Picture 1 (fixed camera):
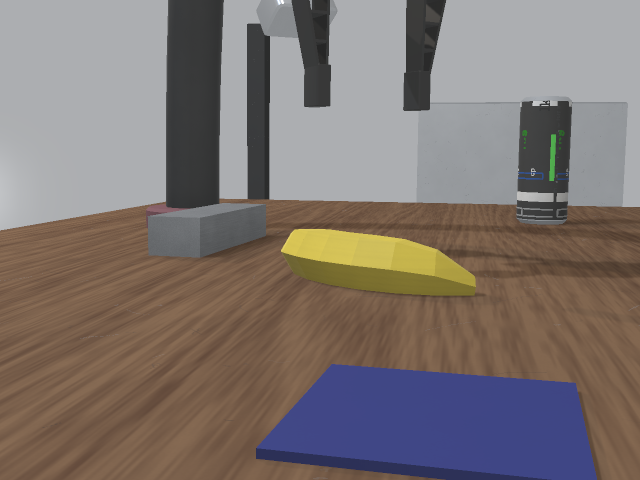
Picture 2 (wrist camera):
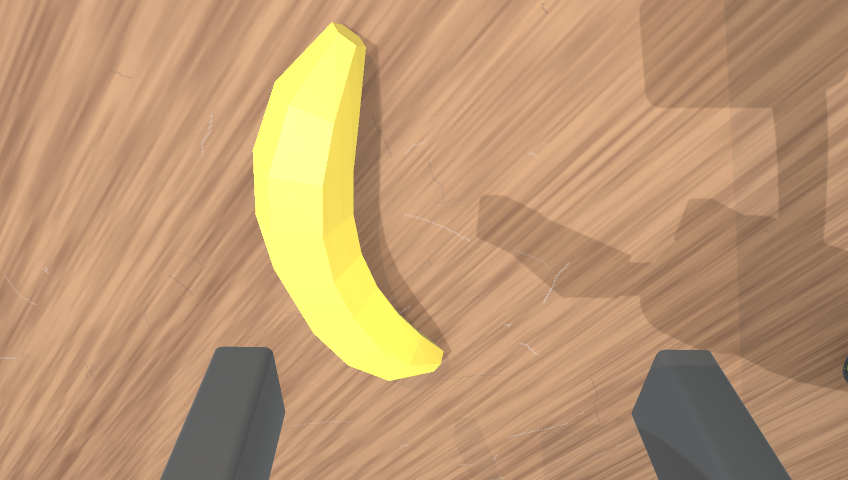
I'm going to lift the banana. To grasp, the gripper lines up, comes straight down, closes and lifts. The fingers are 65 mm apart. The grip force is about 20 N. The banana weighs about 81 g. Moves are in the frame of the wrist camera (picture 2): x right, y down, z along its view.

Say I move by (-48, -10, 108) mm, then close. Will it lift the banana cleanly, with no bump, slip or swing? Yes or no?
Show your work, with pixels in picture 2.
Open fingertips: (235, 277) and (401, 279)
Their height above the table: 8 mm
Way in: clear.
The fingers overlap it by 21 mm from their tips.
Width at the pads: 39 mm
Once gripped, the pads press on it head-on.
Weight: about 81 g
Center of mass: (336, 255), 17 mm horizontally from the middle of where it's gripped
The pads can hold that.
Answer: Yes

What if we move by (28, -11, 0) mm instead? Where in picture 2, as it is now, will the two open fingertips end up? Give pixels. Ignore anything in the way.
(439, 322) and (798, 325)

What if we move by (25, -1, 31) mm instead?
(422, 340) and (691, 342)

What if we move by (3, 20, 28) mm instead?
(325, 434) and (602, 435)

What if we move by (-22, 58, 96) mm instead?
(295, 466) and (471, 466)

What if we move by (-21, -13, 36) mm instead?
(235, 287) and (495, 290)

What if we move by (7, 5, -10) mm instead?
(304, 432) and (711, 433)

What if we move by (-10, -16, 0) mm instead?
(222, 290) and (585, 294)

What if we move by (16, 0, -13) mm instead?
(361, 406) and (782, 407)
